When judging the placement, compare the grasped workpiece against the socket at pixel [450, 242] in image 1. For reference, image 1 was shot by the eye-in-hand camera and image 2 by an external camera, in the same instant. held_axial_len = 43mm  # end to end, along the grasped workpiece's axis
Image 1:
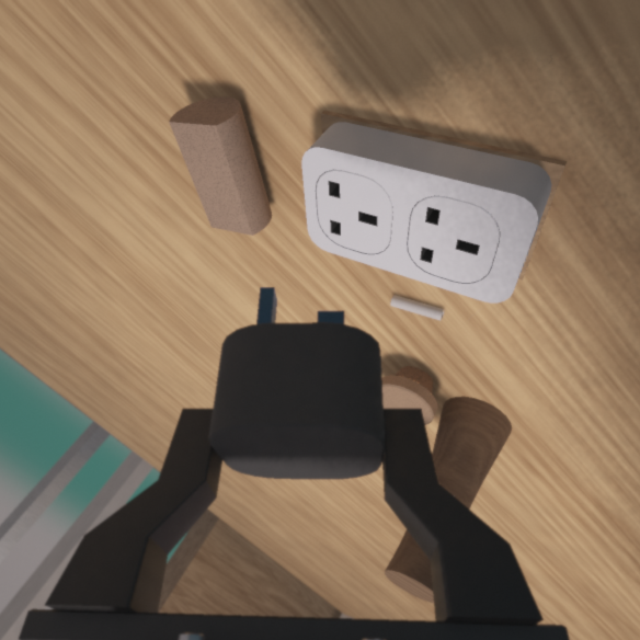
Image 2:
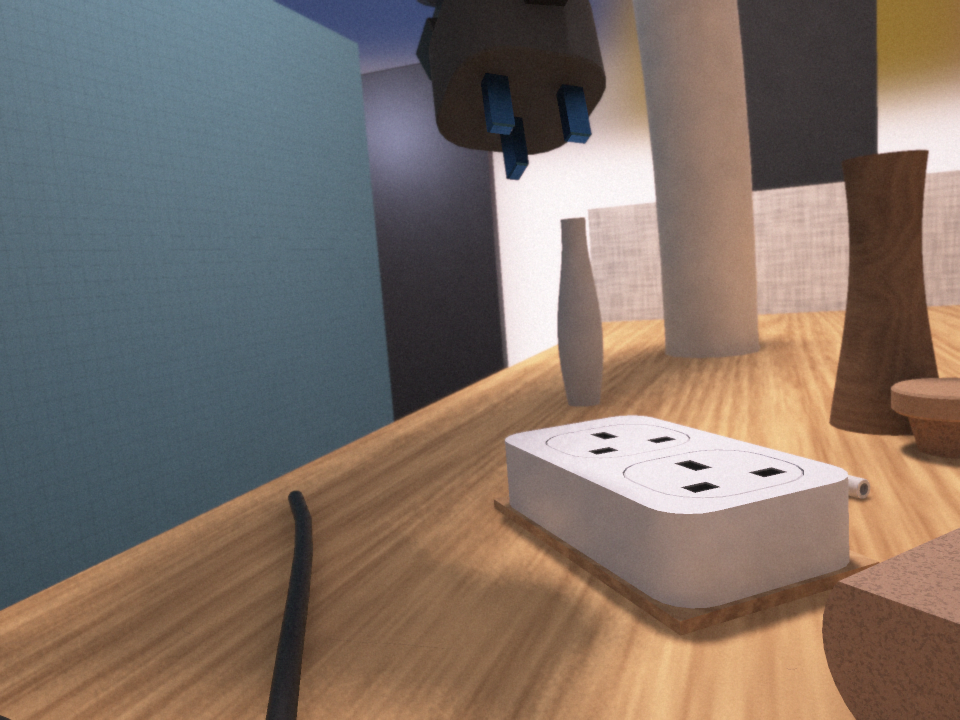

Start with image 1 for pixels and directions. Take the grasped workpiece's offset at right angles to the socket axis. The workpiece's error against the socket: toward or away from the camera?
Toward

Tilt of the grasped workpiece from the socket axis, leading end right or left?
Left

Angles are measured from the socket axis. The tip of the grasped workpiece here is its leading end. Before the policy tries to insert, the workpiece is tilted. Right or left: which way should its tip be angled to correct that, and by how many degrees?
Right, 27 degrees
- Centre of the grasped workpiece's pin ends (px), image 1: [306, 313]
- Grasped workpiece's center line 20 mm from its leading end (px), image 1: [303, 374]
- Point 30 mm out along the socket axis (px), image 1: [425, 287]
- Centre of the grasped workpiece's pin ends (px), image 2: [527, 156]
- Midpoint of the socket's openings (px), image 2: [616, 439]
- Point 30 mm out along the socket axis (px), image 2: [611, 349]
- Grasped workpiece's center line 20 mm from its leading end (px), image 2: [518, 97]
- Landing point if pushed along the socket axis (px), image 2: [548, 471]
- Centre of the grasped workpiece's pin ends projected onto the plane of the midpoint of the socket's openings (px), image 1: [415, 159]
